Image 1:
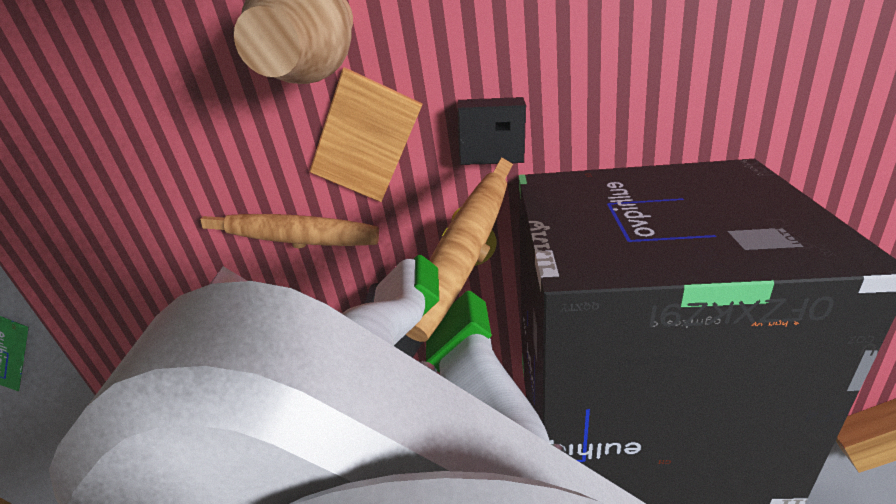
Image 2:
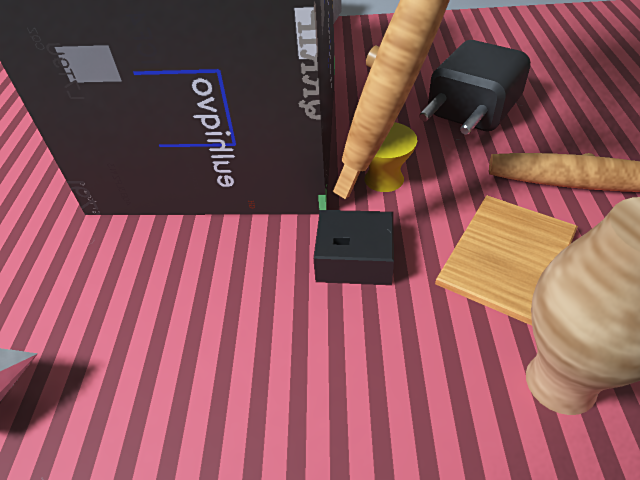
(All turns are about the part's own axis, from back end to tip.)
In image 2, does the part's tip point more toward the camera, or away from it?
away

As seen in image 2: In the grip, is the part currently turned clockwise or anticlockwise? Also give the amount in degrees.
anticlockwise, 19.5°

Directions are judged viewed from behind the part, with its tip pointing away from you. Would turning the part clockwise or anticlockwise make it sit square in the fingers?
clockwise

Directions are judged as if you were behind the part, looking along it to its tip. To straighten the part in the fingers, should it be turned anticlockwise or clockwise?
clockwise

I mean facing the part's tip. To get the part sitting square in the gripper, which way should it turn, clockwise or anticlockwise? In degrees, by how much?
anticlockwise, 19.5°
